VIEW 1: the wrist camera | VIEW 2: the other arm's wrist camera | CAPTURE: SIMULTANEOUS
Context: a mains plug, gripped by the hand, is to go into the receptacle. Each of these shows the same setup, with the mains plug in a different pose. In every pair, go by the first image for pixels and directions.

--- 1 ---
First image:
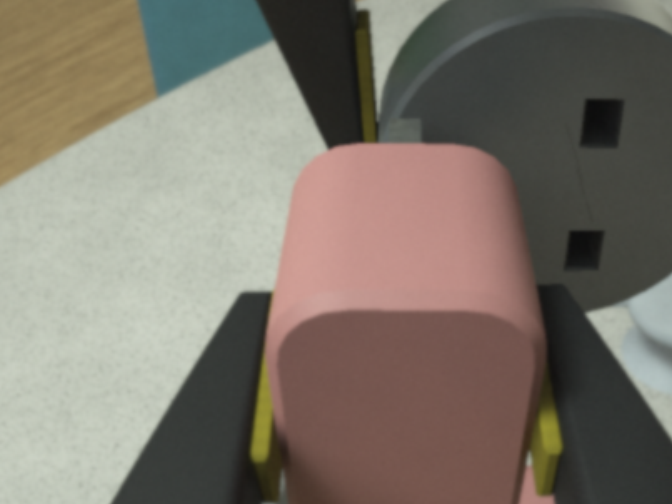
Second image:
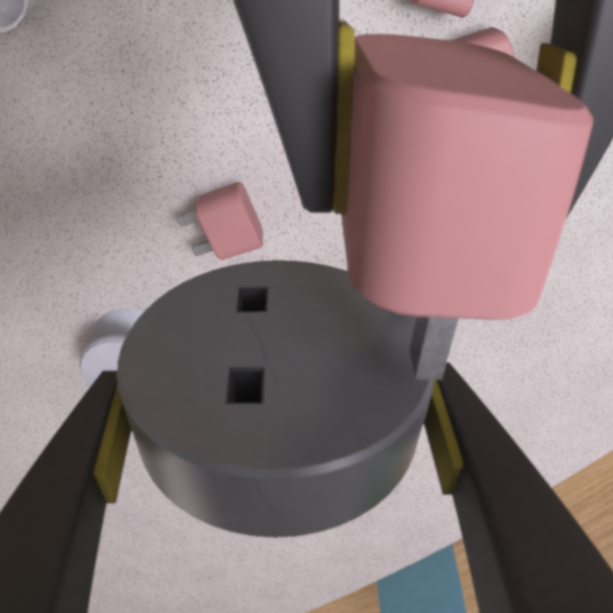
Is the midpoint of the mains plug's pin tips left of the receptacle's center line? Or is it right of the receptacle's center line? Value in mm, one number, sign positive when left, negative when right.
+26.6

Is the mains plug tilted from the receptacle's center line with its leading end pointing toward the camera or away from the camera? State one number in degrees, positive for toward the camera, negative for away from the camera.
-1

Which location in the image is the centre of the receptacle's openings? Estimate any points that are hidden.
[592, 190]

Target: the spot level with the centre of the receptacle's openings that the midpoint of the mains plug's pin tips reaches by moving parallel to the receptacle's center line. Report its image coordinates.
[403, 192]

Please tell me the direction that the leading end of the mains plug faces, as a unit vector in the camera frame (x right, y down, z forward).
[-0.01, -0.68, 0.73]

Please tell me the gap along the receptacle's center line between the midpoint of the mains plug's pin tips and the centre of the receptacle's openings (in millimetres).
3.7 mm

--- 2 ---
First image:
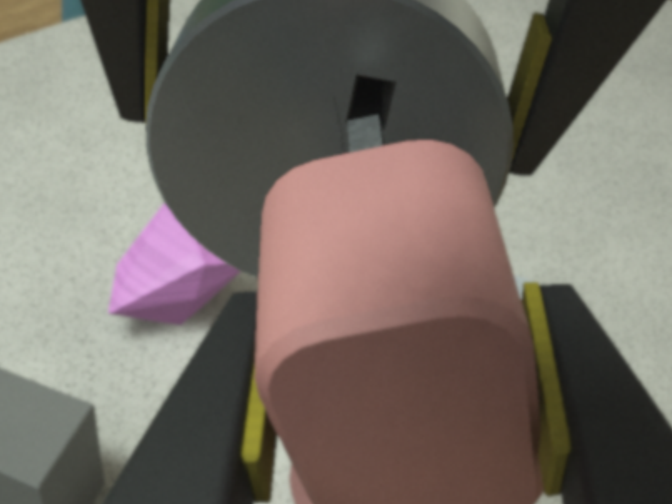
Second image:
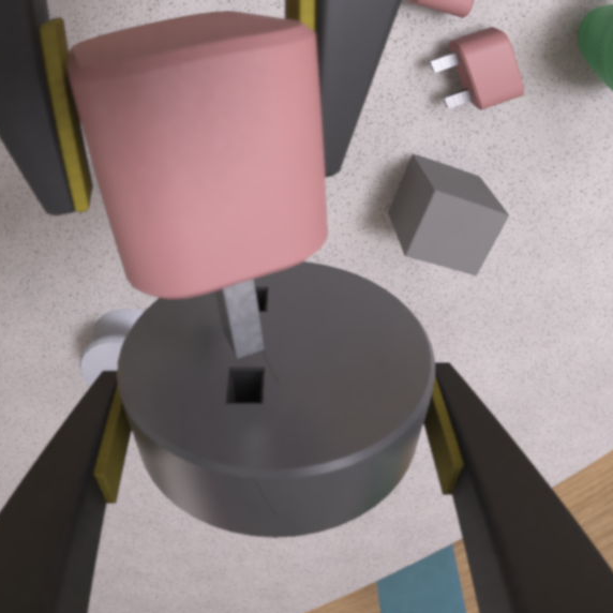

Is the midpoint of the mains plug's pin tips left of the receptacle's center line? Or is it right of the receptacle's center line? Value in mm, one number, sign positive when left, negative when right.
-4.1

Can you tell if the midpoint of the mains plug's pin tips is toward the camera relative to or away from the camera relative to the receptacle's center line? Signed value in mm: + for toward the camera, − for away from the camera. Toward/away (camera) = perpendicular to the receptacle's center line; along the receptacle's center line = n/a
-0.7

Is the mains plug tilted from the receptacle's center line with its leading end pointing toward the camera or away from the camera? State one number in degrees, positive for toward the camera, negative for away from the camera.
+1

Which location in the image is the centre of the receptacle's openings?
[355, 168]

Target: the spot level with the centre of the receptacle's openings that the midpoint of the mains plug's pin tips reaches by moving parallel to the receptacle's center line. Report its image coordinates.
[383, 173]

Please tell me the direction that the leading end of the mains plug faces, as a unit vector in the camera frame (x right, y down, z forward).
[-0.10, -0.71, 0.70]

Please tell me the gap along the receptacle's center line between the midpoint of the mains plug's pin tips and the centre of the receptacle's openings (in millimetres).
7.2 mm

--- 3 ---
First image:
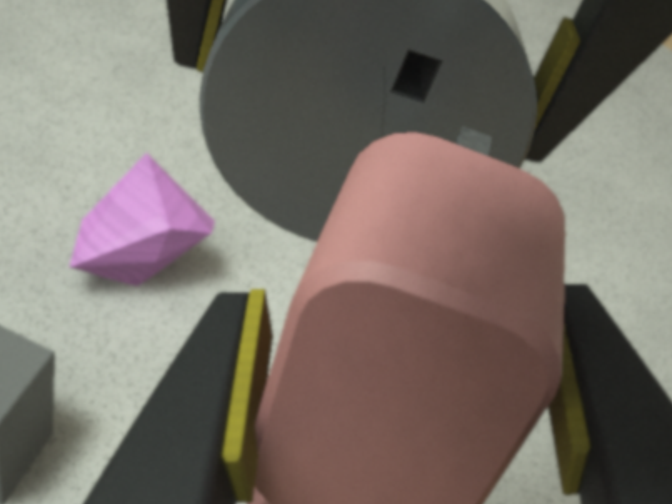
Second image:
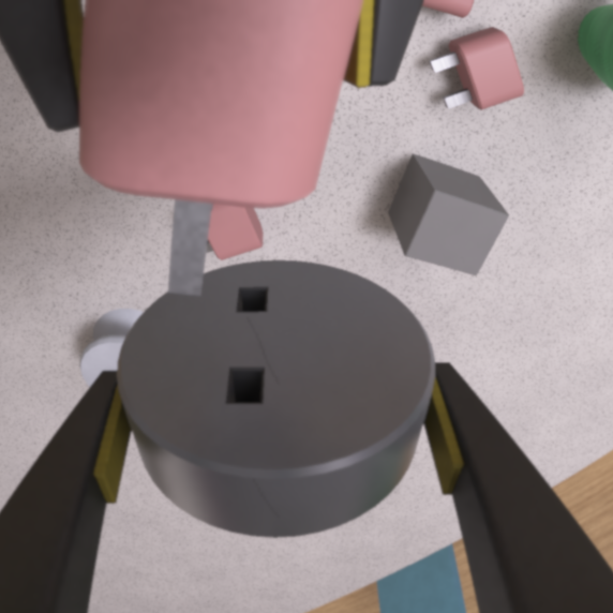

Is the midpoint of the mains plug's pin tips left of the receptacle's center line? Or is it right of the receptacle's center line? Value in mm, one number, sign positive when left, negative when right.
-7.0

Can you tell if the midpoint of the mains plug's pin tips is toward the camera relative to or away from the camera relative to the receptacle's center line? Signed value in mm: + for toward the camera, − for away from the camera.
-0.9

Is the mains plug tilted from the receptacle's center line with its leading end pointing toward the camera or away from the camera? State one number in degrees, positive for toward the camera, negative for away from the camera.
-5

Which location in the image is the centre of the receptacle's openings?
[391, 134]

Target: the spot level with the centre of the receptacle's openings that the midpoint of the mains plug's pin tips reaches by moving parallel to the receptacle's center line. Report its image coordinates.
[435, 137]

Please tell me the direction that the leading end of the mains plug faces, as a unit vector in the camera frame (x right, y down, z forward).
[0.16, -0.63, 0.76]

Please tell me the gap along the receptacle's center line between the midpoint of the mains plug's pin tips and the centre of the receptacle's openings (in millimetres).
20.4 mm
